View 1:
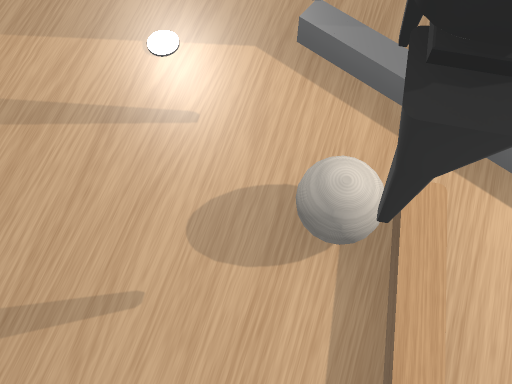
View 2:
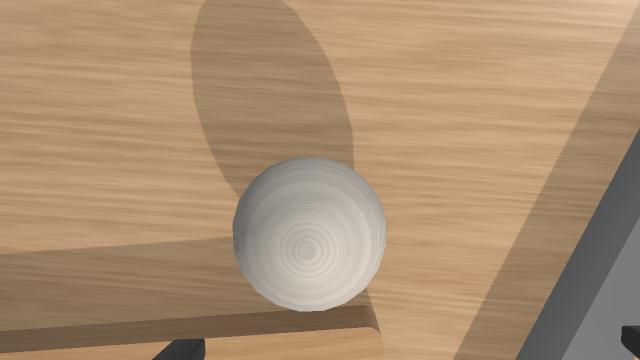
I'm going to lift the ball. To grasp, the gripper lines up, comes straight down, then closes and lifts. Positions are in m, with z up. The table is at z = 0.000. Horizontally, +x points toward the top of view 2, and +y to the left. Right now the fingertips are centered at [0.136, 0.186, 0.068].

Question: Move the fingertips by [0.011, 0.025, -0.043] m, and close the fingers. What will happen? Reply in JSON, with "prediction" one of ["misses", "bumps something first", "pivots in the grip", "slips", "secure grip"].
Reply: {"prediction": "secure grip"}

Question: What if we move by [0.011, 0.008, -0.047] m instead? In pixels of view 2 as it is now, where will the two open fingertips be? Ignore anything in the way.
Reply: [212, 247] and [508, 238]
